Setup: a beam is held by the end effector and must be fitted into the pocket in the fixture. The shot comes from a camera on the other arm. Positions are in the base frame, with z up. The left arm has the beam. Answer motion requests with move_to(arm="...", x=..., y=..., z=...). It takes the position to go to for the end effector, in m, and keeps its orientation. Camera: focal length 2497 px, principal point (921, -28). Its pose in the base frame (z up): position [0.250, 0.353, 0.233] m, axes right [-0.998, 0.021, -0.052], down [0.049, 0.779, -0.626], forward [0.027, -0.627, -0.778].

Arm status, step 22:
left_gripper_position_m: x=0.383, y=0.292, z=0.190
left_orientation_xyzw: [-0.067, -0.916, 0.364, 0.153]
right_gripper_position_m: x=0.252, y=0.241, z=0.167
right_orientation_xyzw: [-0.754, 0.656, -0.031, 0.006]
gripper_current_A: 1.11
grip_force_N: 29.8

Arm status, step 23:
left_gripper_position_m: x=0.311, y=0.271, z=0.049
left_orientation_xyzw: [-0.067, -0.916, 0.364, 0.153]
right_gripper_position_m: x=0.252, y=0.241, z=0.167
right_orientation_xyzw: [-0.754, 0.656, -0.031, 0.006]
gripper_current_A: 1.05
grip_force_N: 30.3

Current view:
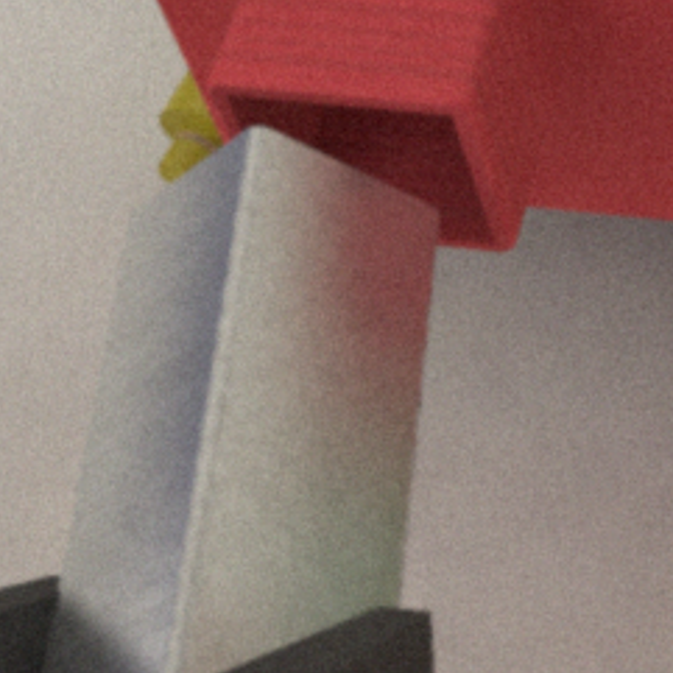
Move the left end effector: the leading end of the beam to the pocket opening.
move_to(arm="left", x=0.305, y=0.265, z=0.047)
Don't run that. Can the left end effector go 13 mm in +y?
move_to(arm="left", x=0.311, y=0.284, z=0.049)
